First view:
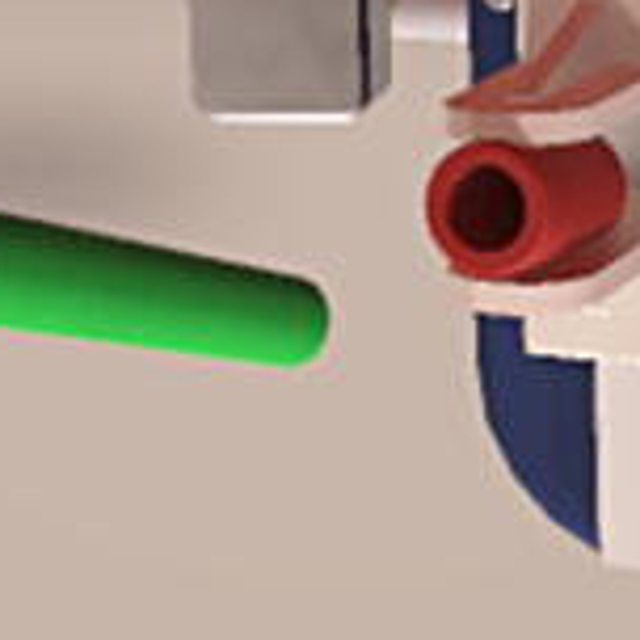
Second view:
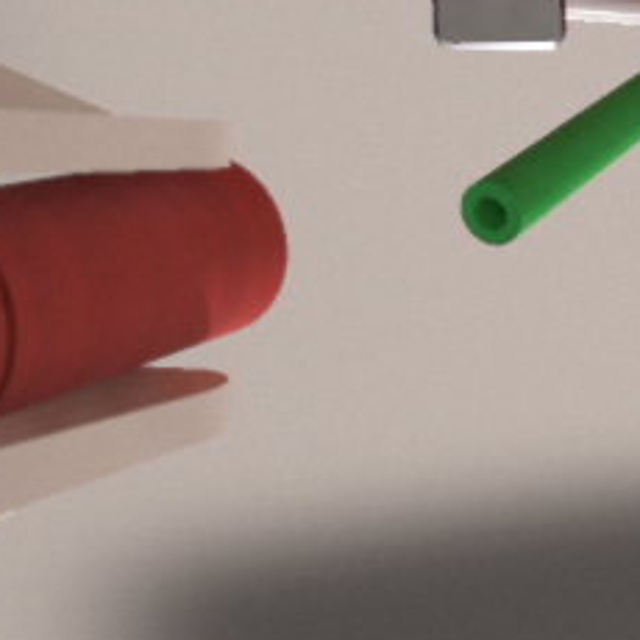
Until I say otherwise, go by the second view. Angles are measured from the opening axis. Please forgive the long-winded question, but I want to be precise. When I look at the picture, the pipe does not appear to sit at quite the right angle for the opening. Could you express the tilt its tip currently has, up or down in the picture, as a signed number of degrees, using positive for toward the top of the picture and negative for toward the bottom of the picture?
-11.5°

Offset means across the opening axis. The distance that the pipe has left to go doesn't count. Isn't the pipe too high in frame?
No

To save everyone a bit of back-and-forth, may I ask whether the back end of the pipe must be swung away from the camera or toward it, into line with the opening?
Away

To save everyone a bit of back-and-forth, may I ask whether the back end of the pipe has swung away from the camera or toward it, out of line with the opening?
Toward

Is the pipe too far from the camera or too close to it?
Too far from the camera, by 2 mm.

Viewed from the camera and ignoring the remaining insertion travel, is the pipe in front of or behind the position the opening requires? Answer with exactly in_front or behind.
behind
